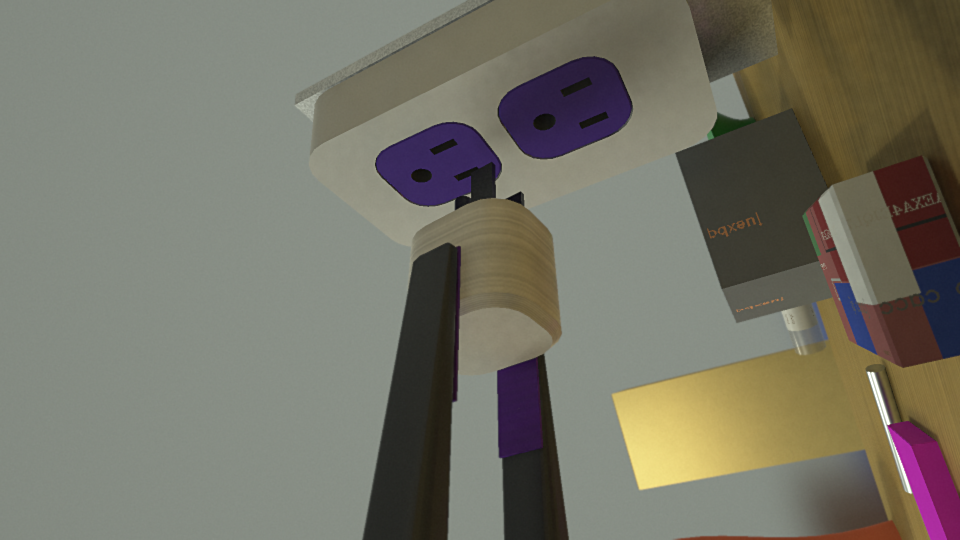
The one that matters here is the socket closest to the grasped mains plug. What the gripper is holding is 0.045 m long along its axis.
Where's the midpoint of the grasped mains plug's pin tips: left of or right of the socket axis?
Right
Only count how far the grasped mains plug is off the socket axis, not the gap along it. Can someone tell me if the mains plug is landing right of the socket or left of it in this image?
It's landing right of it.
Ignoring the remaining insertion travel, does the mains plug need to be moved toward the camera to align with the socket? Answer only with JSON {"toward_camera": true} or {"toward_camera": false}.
{"toward_camera": false}
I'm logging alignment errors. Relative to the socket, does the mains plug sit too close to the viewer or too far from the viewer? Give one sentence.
It sits too close to the viewer.
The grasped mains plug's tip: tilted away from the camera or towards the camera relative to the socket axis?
Away
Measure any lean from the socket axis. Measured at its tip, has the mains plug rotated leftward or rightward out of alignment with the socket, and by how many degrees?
Rightward, 4°
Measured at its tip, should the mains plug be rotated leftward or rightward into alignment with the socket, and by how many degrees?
Leftward, 4°
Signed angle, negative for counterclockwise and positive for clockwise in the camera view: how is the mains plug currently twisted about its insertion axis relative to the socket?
-8°
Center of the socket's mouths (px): [439, 167]
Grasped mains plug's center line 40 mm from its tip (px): [482, 324]
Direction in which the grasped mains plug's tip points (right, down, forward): [0.00, -0.80, 0.60]
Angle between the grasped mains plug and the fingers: 0°
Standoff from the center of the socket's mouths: 12.3 mm
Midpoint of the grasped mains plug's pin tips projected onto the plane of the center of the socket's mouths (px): [478, 155]
